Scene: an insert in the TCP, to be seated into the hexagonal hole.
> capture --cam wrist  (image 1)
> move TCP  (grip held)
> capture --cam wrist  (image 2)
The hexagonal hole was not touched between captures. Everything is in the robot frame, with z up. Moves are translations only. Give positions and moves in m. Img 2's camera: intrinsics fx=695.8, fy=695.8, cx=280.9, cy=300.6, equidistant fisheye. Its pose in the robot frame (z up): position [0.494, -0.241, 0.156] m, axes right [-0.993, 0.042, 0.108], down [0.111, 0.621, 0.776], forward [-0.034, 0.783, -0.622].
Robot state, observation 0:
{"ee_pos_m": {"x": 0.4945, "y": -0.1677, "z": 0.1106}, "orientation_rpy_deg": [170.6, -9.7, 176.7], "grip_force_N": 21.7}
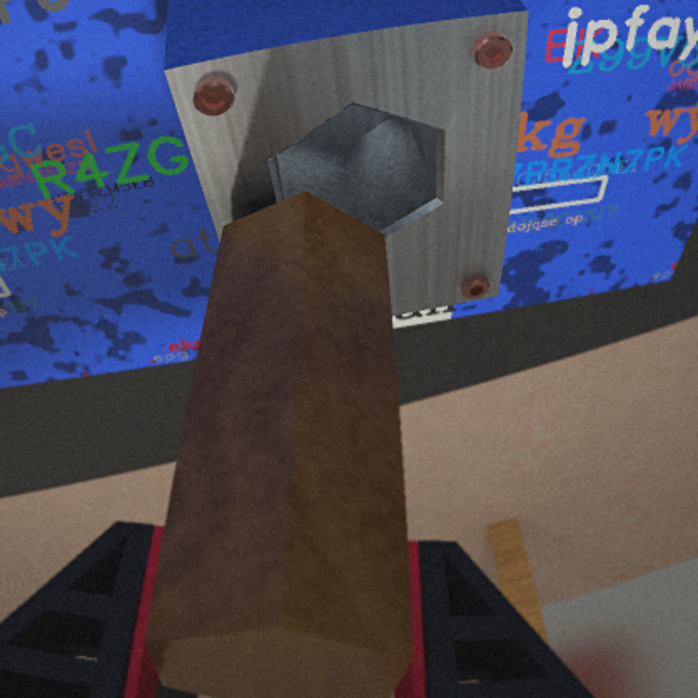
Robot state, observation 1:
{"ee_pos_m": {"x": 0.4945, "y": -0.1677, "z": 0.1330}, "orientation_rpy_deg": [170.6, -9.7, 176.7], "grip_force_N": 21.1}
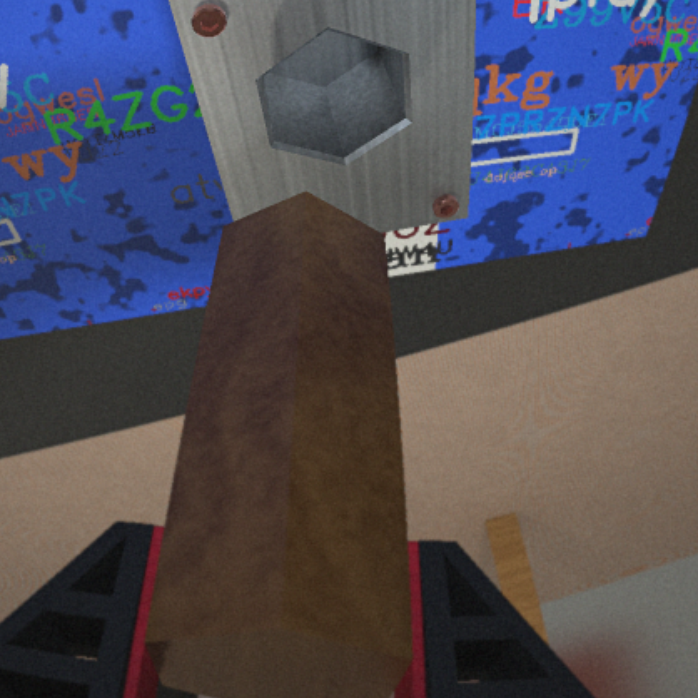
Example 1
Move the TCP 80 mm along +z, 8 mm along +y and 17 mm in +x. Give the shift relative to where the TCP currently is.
{"x": 0.0170, "y": 0.0080, "z": 0.0800}

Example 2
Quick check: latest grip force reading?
21.1 N

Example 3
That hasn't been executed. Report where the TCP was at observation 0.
{"x": 0.4945, "y": -0.1677, "z": 0.1106}
